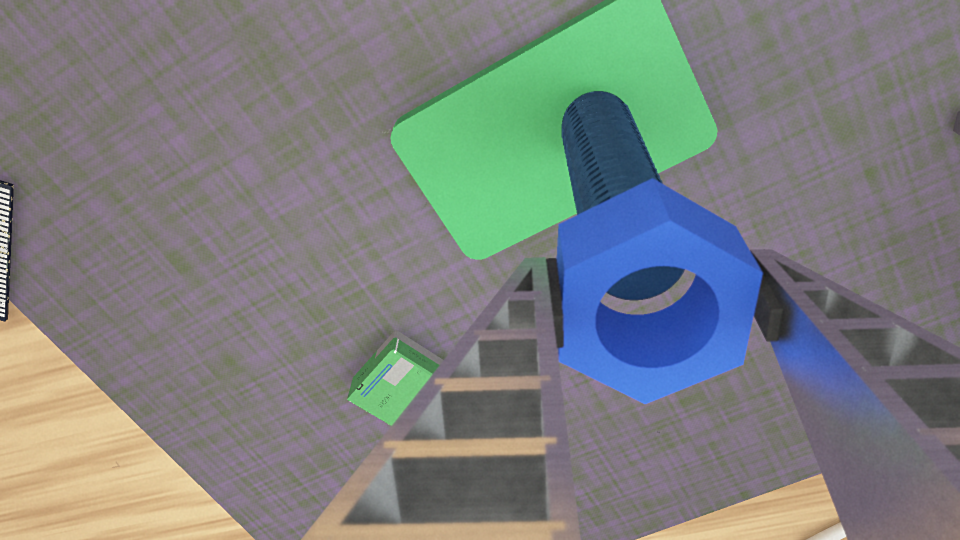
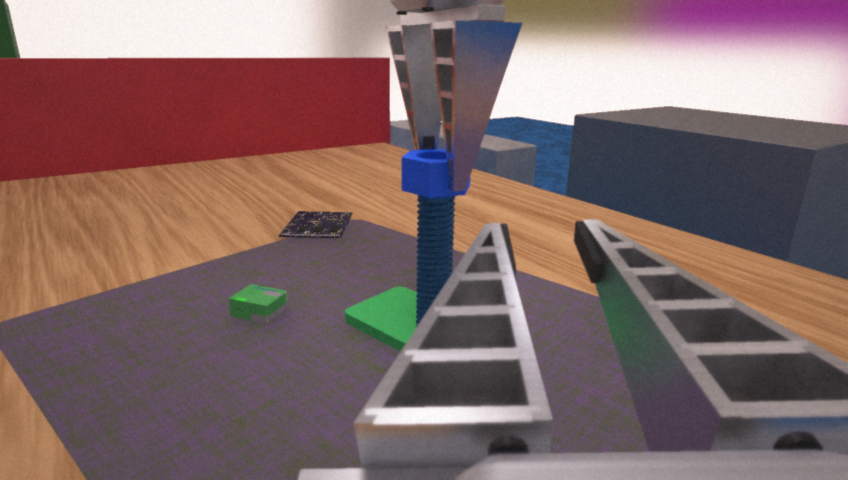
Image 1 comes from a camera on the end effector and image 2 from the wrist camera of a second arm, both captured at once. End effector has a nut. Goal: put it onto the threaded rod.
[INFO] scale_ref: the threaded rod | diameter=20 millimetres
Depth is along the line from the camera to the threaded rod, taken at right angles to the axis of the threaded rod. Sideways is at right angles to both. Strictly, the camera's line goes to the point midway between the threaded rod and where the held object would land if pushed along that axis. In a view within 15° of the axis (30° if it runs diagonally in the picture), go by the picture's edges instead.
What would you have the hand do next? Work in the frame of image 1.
It's lined up and straight, so slide it straight on.
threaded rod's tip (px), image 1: [638, 259]
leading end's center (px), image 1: [641, 268]
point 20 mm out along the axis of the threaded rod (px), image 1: [656, 317]
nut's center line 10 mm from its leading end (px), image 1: [650, 296]
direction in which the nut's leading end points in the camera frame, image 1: [0.03, -0.50, 0.86]
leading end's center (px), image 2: [436, 188]
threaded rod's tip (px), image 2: [436, 195]
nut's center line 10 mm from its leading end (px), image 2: [436, 169]
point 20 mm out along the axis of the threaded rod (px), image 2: [437, 156]
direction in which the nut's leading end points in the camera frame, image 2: [-0.01, 0.94, 0.33]
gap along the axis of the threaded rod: 0.34 cm
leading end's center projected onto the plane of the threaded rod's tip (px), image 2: [436, 195]
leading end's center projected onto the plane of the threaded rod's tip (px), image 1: [638, 259]
